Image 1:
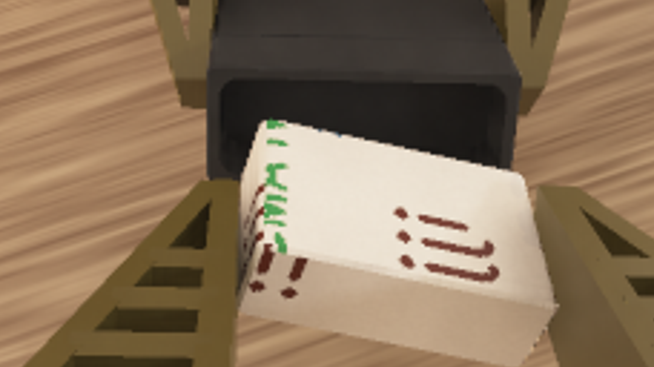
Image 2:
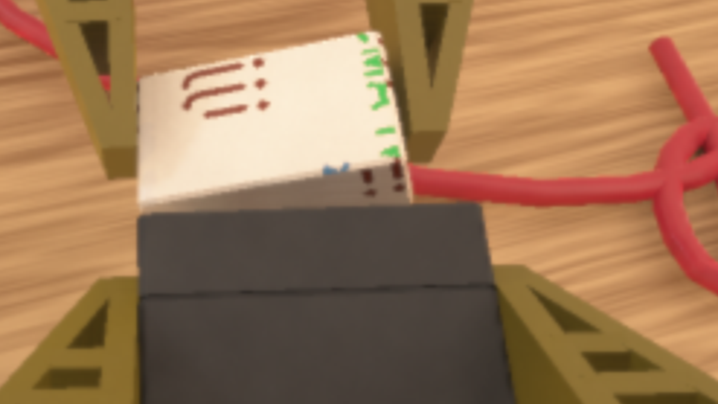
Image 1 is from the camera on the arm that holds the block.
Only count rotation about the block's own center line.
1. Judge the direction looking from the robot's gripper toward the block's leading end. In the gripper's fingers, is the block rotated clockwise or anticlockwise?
Clockwise
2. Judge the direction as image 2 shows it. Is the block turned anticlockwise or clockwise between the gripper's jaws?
Anticlockwise
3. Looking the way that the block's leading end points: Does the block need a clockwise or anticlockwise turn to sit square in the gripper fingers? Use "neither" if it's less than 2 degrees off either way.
Anticlockwise
